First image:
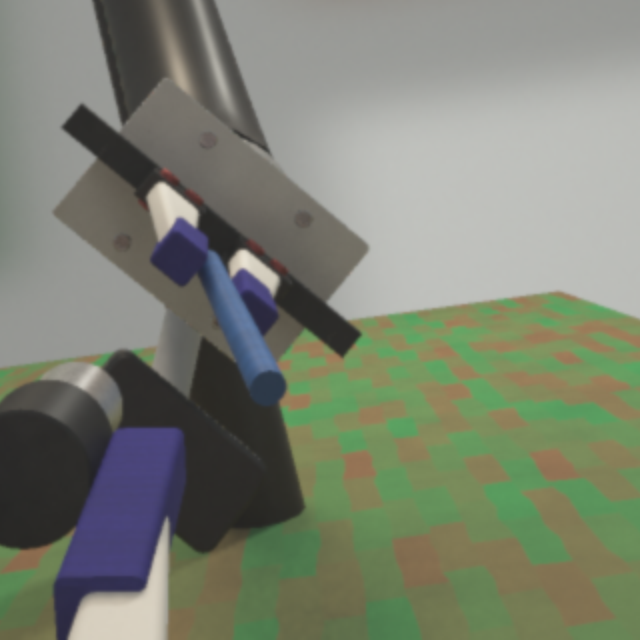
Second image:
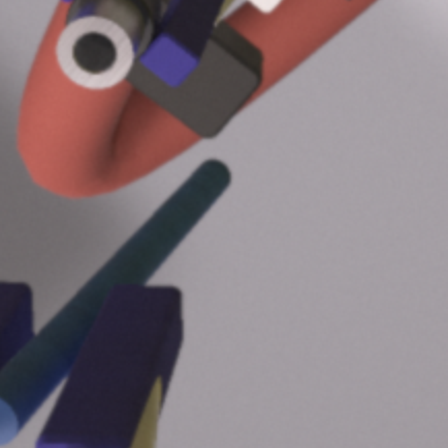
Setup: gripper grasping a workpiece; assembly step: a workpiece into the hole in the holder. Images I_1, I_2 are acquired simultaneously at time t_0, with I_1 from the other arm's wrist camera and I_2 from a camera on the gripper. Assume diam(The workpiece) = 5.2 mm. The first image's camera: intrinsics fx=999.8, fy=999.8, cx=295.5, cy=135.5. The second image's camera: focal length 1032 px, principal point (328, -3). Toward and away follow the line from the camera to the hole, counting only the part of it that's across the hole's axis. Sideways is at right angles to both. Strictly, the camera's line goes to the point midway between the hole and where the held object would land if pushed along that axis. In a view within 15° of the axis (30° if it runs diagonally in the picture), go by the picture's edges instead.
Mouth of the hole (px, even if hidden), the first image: (76, 407)
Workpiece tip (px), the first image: (268, 388)
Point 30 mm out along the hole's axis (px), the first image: (121, 346)
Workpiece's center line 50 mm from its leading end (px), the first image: (213, 276)
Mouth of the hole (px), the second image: (94, 52)
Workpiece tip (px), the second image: (214, 175)
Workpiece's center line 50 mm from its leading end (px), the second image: (38, 369)
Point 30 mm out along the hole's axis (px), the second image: (50, 134)
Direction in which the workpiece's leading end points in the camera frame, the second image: [0.25, -0.22, 0.94]
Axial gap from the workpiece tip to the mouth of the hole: 13.5 mm
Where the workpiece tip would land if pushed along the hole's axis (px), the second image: (221, 136)
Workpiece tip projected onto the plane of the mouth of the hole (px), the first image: (263, 419)

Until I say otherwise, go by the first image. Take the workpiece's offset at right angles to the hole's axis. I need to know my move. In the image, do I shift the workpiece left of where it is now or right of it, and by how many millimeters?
Left of it, 22.2 mm

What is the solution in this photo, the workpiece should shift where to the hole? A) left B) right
A

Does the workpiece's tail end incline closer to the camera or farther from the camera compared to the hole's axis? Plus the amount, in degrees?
Closer, 1.4°

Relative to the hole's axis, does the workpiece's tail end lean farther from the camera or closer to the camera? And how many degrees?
Closer, 1.4°

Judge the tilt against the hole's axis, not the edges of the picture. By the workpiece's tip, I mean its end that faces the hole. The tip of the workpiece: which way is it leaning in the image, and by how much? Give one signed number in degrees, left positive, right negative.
-16.3°

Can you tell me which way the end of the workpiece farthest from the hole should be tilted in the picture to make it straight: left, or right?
Right

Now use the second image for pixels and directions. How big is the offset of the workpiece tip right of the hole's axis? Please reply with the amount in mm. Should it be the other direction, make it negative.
+22.6
